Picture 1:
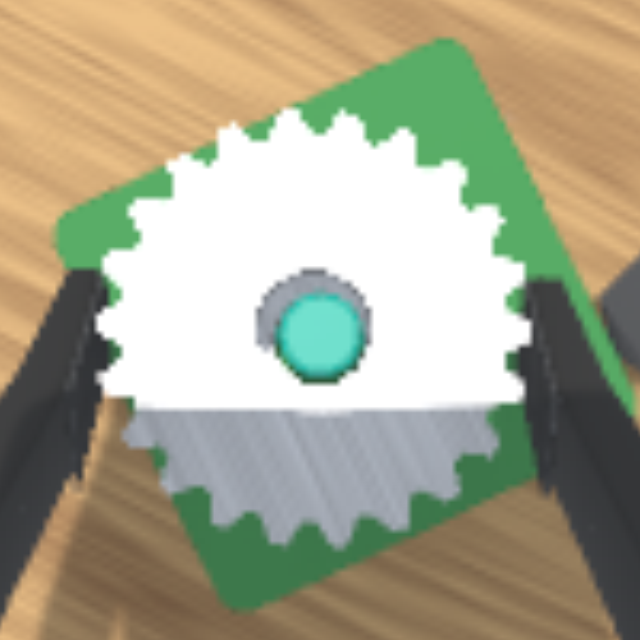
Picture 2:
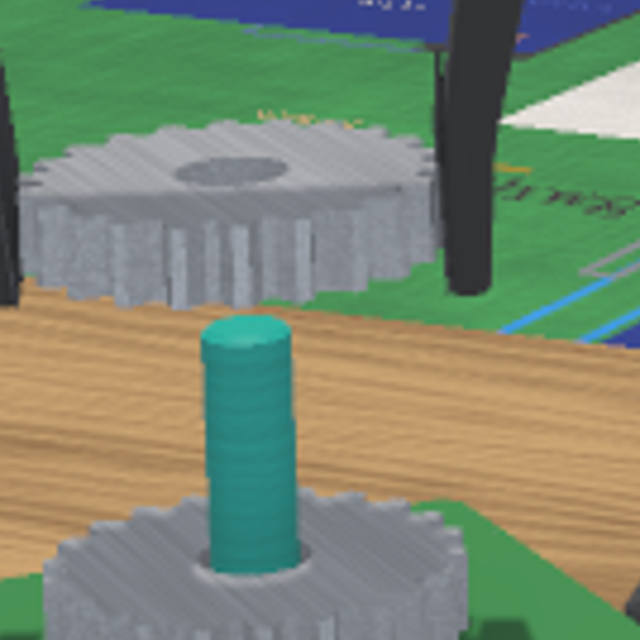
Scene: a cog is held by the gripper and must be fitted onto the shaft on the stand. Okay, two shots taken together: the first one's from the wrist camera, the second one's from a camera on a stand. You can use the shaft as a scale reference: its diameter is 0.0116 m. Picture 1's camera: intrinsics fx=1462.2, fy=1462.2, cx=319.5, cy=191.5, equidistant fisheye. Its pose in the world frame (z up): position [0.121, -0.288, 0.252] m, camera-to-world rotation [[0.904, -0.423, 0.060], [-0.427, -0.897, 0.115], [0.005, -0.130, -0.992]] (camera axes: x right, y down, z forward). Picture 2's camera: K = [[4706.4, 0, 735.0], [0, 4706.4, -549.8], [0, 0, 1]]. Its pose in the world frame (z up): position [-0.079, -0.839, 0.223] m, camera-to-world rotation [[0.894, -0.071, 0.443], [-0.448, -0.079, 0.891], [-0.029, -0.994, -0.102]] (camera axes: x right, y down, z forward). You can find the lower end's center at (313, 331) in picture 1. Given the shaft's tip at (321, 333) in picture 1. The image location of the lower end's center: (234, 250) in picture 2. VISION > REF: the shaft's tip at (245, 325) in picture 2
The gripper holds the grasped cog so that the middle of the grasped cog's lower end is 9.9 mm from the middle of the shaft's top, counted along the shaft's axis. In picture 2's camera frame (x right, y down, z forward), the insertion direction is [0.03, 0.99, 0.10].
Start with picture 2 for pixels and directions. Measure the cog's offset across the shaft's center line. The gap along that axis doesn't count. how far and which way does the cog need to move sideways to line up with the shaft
1.0 mm right
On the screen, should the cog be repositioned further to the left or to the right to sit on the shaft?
It should be repositioned further to the right.
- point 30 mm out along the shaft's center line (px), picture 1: (322, 325)
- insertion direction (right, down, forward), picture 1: [0.00, 0.13, 0.99]
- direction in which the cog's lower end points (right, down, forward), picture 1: [0.00, 0.13, 0.99]
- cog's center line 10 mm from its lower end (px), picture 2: (231, 173)
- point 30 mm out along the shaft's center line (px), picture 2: (236, 96)
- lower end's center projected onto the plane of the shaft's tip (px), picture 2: (237, 325)
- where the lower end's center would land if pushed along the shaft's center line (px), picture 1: (313, 333)
